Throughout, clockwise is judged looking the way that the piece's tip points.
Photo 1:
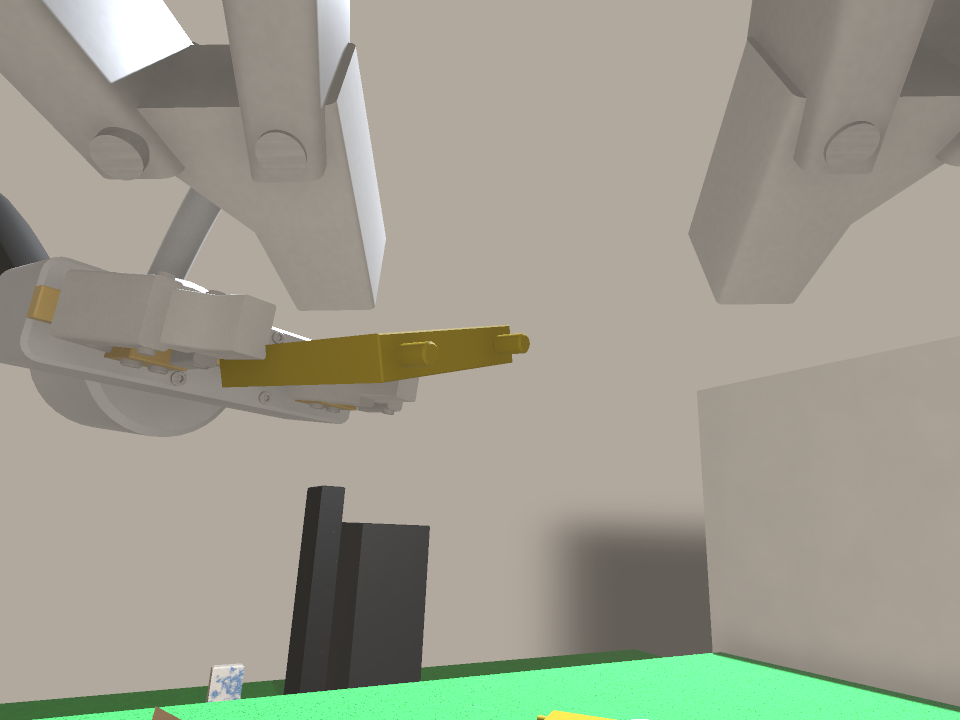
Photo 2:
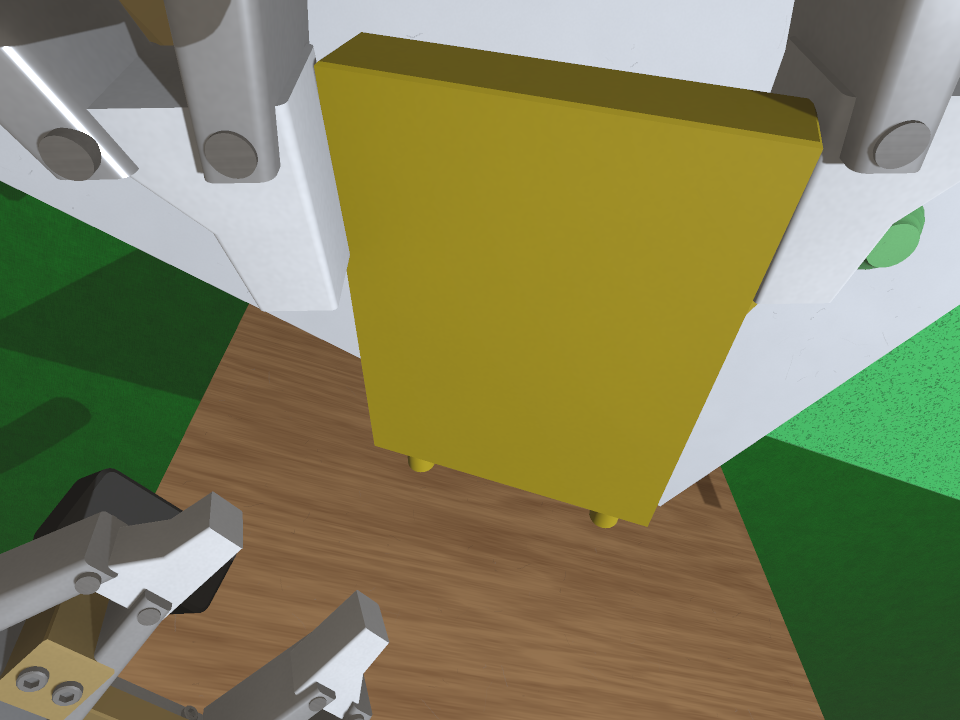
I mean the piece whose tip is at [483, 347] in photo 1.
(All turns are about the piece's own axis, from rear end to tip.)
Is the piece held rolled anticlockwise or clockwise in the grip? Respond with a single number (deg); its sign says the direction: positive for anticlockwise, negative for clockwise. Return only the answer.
-18.7

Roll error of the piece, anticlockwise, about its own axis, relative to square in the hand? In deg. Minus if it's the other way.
-18.7
